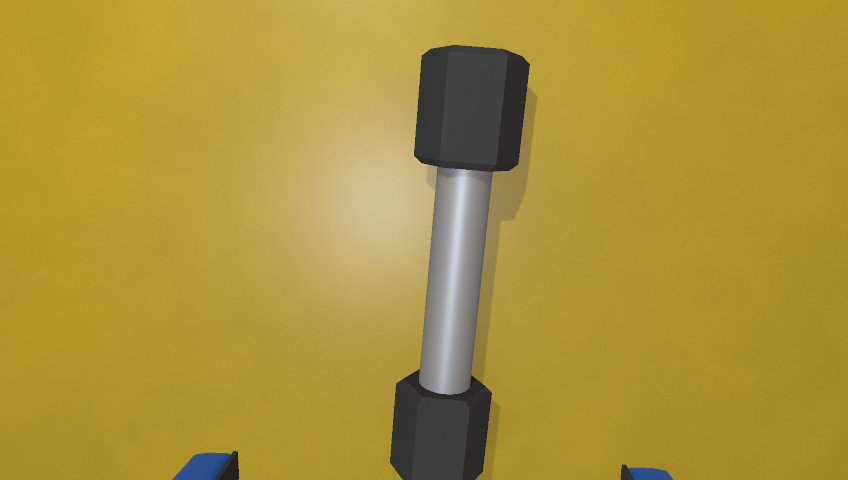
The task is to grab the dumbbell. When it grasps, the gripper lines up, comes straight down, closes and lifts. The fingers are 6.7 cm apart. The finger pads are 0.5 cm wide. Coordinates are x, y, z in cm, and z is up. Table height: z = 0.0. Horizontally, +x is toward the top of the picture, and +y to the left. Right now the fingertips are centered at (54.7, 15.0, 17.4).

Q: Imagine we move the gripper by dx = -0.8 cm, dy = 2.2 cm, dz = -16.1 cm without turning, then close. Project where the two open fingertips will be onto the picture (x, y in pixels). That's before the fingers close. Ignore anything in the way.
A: (320, 273) and (465, 276)

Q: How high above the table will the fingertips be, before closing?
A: 1.3 cm

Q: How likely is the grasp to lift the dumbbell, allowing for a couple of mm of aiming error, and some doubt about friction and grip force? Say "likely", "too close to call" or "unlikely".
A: unlikely

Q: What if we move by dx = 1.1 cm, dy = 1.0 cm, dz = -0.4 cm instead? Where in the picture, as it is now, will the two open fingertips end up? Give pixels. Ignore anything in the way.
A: (190, 395) and (561, 406)

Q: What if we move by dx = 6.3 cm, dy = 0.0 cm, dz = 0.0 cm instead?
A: (212, 101) and (648, 106)

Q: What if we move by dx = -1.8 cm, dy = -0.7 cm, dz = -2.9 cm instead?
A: (317, 460) and (605, 470)

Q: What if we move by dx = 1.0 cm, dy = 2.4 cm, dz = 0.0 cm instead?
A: (103, 409) and (484, 422)

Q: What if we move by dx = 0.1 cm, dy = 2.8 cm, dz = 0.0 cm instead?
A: (83, 458) and (457, 471)
